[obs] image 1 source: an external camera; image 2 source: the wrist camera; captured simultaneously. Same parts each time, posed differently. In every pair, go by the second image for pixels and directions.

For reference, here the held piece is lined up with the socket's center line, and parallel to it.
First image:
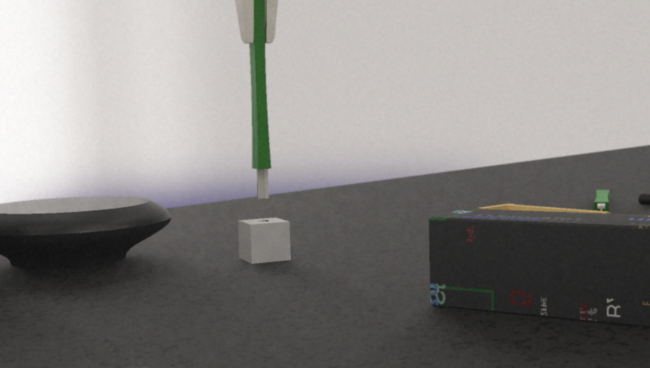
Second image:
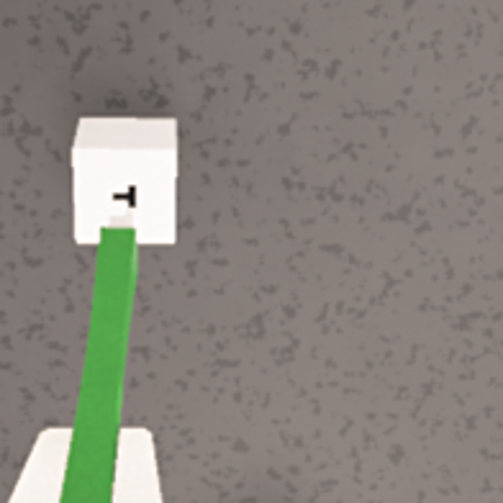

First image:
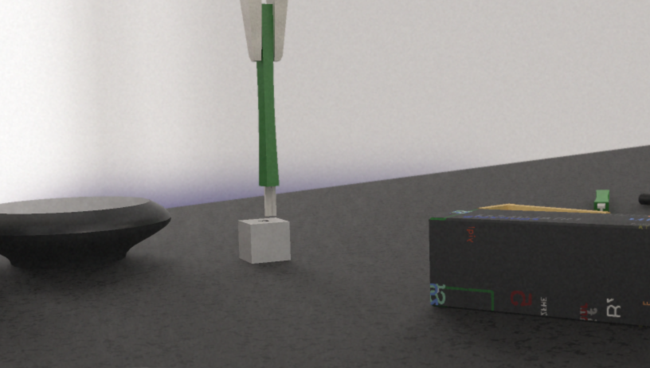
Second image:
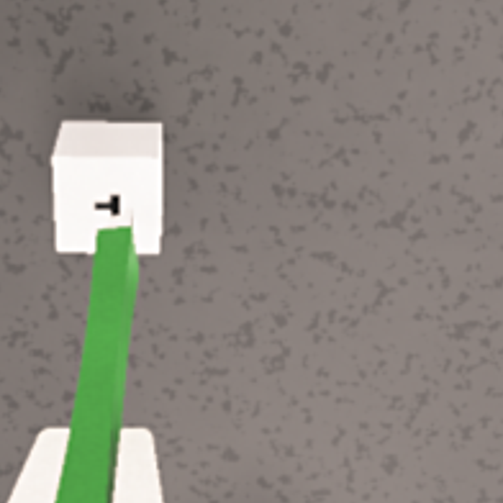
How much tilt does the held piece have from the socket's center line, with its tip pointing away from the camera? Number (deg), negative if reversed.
2
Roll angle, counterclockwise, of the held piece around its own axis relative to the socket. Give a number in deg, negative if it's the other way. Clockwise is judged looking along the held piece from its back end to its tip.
6
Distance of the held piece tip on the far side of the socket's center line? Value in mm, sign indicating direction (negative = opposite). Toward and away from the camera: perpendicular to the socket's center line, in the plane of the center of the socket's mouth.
1
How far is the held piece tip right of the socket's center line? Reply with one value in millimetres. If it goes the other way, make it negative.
2
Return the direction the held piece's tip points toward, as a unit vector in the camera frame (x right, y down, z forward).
[-0.02, -0.47, 0.88]
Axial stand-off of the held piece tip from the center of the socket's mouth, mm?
2 mm
